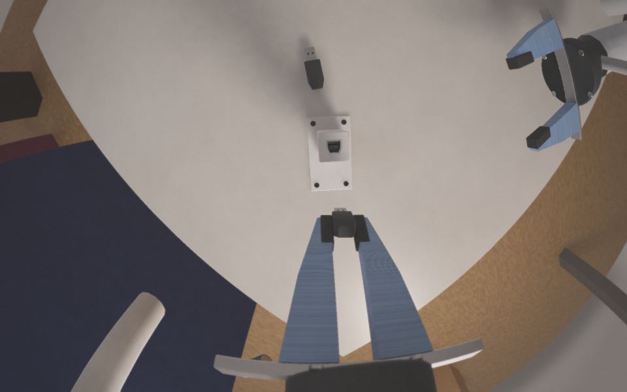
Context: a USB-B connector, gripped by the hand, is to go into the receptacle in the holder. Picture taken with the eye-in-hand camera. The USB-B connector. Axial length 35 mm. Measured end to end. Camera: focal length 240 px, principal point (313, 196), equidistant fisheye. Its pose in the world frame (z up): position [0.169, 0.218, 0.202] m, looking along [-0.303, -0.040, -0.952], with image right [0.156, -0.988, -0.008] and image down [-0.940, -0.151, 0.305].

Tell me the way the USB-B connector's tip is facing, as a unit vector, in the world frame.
[-0.07, -0.01, -1.00]
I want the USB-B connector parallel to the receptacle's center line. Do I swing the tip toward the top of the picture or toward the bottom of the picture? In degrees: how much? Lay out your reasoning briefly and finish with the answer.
Tip at (339, 212)
30 mm back along its center line: (344, 228)
If it were straight, that would be at (344, 232)
The difference has a component of 3.4 px toward the top of the picture
At about 1.56 px/mm, that's 3.4 / 1.56 = 2.2 mm
Its rear end leans asin(2.2 / 30) = 4° that way, so its tip points toward the bottom of the picture
So: Up, 4°
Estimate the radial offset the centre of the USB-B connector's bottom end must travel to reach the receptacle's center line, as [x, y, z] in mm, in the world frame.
[43.5, 11.5, 0.0]
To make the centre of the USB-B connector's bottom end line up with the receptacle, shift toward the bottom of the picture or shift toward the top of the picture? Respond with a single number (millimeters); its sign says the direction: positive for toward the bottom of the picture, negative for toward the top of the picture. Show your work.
Tip at (339, 212), receptacle at (334, 146)
Gap along the axis ≈ 4.6 mm
Pushed straight in, it lands at (339, 210)
Its miss has a component of 63.8 px toward the bottom of the picture
Scale that way ≈ 1.43 px/mm
Offset = 63.8 / 1.43 = 44.6 mm
So: -44.6
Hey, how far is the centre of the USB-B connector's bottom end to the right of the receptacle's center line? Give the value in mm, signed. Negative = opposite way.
+4.5
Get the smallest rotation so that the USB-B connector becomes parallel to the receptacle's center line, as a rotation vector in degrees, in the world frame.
[0, -4, 0]
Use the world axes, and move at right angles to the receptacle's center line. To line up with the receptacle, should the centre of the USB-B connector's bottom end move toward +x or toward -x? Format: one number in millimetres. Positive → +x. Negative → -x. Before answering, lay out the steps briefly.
Move to the right ≈ -4.5 mm, along [0.16, -0.99, 0.00]
Move toward the bottom of the picture ≈ -44.8 mm, along [-0.99, -0.16, 0.00]
x: -4.5 × 0.16 + -44.8 × -0.99 = 43.6 mm
So: +43.6
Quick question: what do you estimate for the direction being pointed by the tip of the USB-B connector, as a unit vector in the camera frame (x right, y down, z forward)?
[0.00, -0.23, 0.97]
